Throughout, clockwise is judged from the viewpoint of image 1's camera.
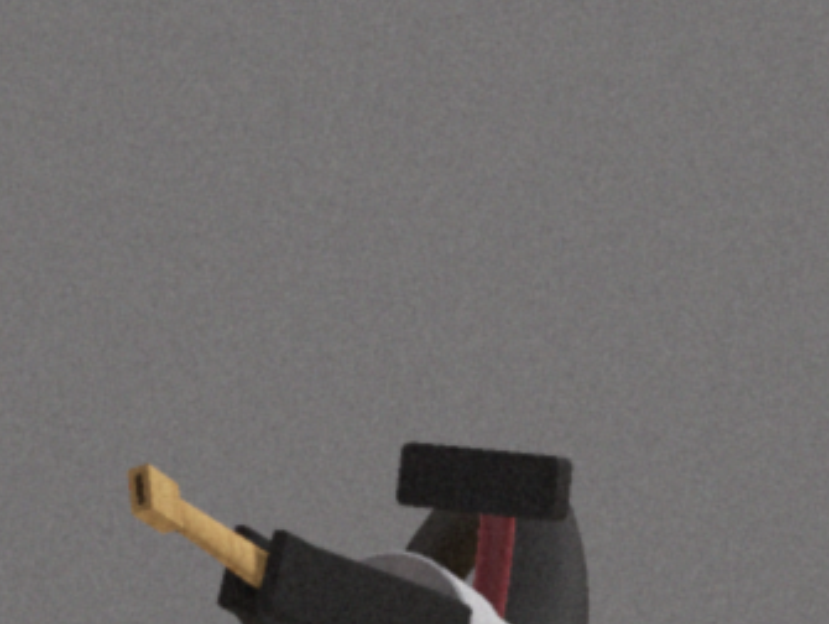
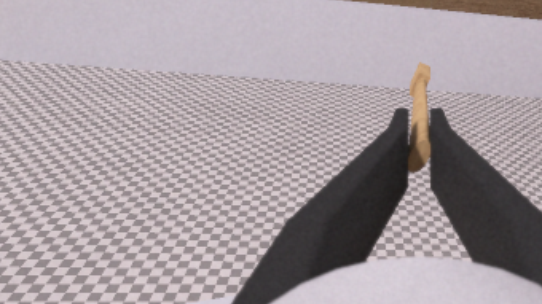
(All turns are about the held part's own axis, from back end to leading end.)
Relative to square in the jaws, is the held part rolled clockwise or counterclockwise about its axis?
Counterclockwise
